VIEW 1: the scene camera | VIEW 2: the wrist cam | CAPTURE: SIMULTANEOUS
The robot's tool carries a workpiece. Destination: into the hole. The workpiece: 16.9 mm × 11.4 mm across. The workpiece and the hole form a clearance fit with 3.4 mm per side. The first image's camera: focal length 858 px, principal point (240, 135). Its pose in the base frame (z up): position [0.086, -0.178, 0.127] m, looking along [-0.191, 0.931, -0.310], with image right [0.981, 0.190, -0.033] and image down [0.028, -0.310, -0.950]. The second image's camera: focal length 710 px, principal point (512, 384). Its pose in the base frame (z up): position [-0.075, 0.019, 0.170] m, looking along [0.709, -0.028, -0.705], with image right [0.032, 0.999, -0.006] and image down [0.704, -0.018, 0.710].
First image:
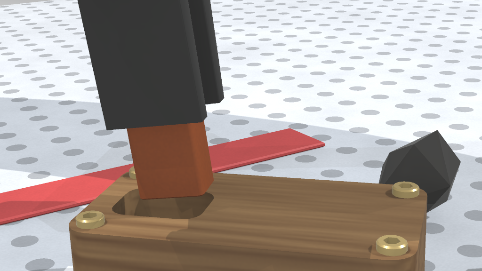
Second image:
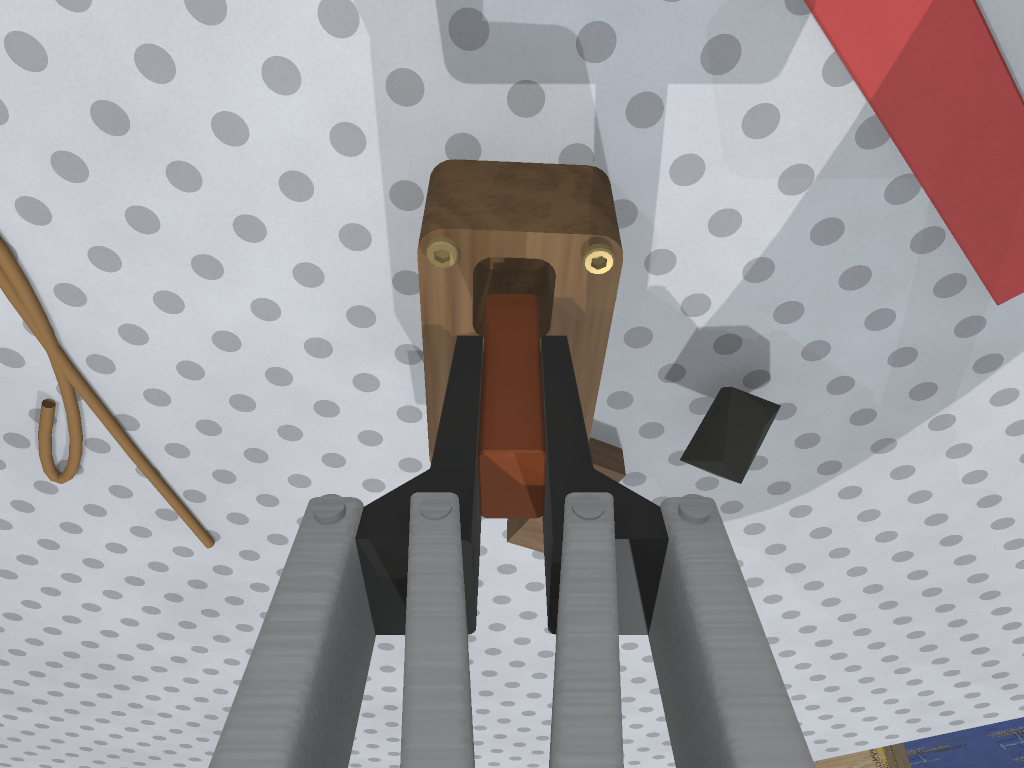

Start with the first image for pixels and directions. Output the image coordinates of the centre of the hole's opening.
(163, 202)
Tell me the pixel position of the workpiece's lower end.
(177, 190)
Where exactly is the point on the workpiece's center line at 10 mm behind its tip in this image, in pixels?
(170, 152)
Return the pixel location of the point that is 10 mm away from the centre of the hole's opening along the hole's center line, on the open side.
(161, 165)
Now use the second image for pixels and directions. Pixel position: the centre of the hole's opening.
(513, 301)
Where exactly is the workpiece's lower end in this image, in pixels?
(511, 325)
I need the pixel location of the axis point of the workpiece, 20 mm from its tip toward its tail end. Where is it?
(511, 379)
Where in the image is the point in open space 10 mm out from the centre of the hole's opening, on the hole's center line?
(512, 330)
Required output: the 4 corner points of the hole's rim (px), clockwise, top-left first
(473, 256), (557, 259), (548, 341), (472, 338)
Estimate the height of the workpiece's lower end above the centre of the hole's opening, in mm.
3.7
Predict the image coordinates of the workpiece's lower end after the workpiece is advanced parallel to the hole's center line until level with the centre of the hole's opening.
(512, 314)
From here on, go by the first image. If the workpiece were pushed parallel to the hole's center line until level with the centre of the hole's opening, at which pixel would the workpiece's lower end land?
(178, 203)
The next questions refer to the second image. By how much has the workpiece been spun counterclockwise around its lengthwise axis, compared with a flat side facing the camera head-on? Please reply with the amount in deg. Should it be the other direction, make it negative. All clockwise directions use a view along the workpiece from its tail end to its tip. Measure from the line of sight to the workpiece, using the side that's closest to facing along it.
0
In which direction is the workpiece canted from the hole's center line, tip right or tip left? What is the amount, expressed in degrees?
0°
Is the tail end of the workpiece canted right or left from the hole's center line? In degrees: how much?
0°
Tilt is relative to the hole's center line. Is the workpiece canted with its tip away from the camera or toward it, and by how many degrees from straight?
Tip away from the camera, 7°
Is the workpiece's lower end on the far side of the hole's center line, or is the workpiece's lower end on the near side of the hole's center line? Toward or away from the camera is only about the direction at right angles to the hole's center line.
Far side
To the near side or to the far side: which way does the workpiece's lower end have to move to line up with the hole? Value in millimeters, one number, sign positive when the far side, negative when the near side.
-4.0
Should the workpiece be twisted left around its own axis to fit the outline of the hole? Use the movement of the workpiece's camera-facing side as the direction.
No
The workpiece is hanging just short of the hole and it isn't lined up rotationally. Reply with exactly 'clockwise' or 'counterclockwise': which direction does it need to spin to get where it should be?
clockwise
